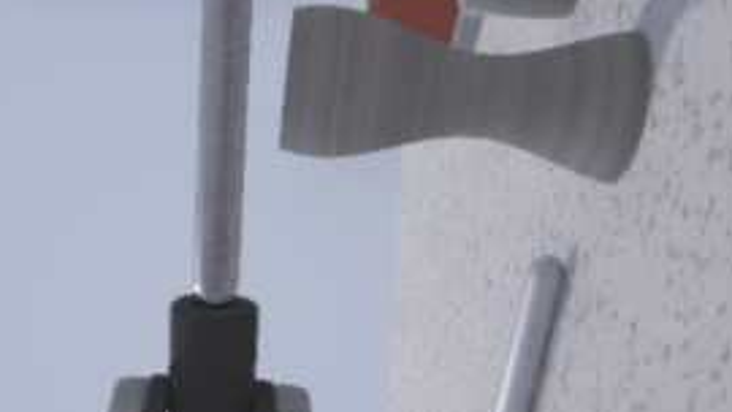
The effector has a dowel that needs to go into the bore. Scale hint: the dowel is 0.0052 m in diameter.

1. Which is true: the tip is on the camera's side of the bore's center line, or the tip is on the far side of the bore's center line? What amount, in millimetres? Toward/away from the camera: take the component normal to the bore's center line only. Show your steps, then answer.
Tip at (215, 302), bore at (214, 303)
Gap along the axis ≈ 2.6 mm
Pushed straight in, it lands at (214, 324)
Its miss has a component of 21.3 px towards the camera
Scale that way ≈ 2.44 px/mm
Offset = 21.3 / 2.44 = 8.7 mm
=> Camera's side, 8.7 mm
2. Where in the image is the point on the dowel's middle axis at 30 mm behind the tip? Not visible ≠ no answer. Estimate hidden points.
(226, 27)
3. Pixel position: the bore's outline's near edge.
(214, 310)
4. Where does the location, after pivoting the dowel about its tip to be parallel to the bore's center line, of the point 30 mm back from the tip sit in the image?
(225, 27)
